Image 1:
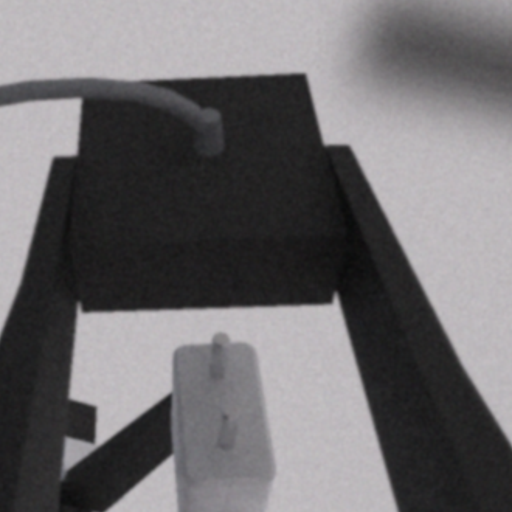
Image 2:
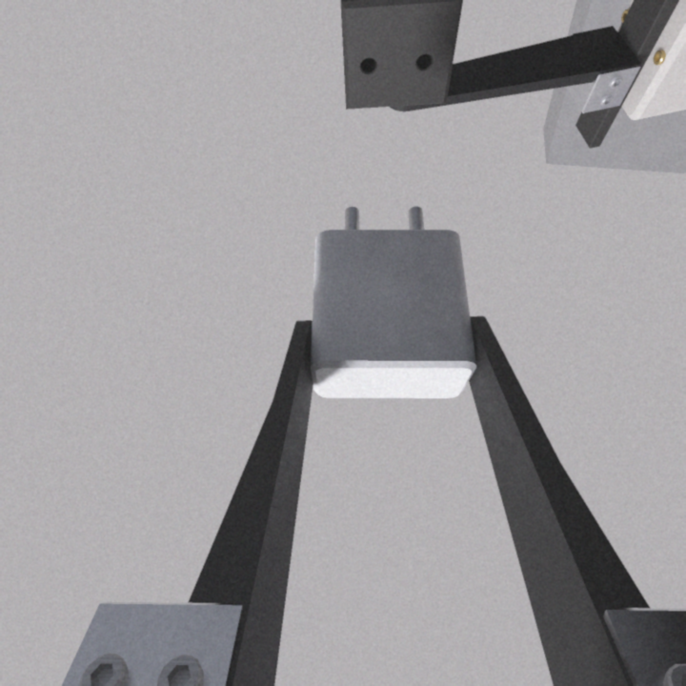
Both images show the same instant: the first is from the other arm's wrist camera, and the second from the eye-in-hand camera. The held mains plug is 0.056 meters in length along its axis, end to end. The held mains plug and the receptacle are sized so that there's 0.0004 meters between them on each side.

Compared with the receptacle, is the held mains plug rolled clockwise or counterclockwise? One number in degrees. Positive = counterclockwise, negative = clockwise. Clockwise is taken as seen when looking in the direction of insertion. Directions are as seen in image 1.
-2

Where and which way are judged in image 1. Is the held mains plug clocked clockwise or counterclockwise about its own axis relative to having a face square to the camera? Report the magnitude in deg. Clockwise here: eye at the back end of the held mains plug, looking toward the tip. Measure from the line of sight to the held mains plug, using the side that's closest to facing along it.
12 degrees clockwise

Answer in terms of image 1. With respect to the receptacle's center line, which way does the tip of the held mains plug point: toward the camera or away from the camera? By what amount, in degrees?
1 degree toward

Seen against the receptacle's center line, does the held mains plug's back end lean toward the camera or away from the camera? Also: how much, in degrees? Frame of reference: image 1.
1 degree away

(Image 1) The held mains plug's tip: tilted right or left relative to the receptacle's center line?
Right

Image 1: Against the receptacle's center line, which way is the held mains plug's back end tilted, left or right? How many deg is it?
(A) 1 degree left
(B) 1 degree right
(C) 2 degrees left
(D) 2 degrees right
C

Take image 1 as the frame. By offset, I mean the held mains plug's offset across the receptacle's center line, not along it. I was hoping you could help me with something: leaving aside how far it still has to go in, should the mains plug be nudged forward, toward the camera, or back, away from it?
forward

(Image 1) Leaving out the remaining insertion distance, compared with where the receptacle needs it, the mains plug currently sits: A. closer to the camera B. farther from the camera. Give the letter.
B

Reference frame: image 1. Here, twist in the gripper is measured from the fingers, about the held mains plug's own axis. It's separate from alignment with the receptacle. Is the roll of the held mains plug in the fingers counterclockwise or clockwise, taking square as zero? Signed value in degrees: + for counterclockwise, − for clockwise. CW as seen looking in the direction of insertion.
-3
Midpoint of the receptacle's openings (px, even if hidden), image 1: [207, 222]
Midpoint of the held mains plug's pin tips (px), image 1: [225, 373]
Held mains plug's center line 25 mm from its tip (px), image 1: [219, 425]
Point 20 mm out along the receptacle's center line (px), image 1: [207, 295]
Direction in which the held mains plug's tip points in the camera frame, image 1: [-0.03, -0.67, -0.74]
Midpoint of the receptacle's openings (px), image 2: [396, 64]
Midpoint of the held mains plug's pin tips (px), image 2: [383, 210]
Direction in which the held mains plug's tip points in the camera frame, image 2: [0.01, -0.89, 0.45]
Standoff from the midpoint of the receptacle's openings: 58.3 mm
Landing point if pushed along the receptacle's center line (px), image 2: [373, 79]
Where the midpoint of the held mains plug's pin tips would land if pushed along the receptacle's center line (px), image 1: [233, 189]

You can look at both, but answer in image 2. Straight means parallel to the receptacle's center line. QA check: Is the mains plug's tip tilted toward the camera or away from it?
The tip is tilted 2° away from the camera.

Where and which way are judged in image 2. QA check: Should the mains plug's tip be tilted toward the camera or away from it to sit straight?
The tip should be tilted 2° toward the camera.

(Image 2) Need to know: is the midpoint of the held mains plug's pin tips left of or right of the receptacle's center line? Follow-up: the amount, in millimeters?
8.2 mm left

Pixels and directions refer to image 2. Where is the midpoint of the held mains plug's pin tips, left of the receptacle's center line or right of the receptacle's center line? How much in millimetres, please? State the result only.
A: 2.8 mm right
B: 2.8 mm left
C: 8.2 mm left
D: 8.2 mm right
C
